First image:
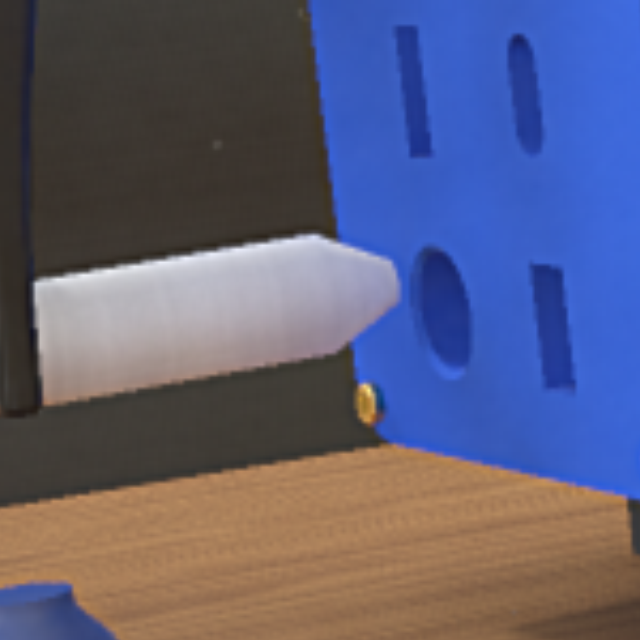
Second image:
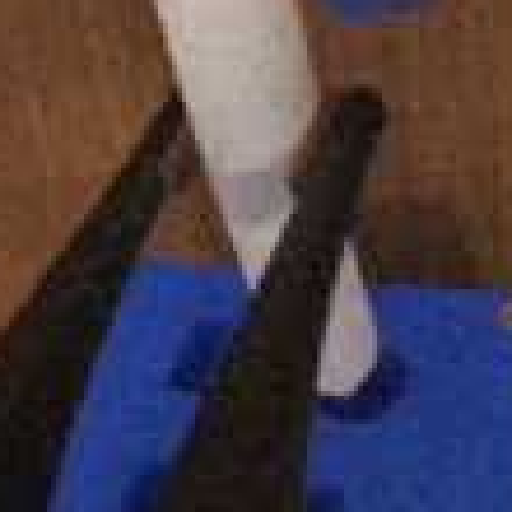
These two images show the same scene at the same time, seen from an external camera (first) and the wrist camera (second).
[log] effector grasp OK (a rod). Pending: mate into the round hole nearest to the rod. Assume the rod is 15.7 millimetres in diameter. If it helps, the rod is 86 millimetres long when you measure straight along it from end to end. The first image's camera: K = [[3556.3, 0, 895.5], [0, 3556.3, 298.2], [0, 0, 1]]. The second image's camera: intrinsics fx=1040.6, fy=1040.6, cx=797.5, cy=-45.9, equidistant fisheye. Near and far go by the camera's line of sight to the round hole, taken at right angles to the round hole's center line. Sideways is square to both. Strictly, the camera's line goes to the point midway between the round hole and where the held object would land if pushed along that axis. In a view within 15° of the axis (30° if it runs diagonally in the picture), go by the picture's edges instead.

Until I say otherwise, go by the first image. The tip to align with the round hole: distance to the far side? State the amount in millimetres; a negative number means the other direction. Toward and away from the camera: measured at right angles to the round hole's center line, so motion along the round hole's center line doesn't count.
0
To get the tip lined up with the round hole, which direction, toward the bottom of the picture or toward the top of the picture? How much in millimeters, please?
5 mm down
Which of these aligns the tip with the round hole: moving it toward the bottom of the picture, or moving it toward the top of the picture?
Down
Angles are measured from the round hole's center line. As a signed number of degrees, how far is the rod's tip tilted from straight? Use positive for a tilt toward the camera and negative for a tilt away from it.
+7.5°
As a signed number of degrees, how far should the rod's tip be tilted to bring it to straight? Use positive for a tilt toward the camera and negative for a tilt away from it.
-7.5°
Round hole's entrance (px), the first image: [440, 312]
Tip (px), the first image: [391, 282]
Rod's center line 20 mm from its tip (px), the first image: [244, 308]
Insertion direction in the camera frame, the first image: [0.83, -0.16, 0.53]
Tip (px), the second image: [340, 380]
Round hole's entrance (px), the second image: [359, 376]
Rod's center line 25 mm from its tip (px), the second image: [306, 283]
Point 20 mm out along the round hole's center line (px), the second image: [319, 303]
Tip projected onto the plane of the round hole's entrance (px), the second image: [353, 402]
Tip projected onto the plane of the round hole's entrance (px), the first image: [435, 274]
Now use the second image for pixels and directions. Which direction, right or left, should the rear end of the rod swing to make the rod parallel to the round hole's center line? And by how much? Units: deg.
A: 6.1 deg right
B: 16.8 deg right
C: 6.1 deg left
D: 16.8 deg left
C
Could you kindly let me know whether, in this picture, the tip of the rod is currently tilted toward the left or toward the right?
The tip is tilted toward the left.
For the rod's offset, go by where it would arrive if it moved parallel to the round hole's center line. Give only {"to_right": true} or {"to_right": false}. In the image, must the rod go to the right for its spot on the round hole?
{"to_right": true}
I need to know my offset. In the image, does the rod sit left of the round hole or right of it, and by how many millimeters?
Left of it, 3 mm
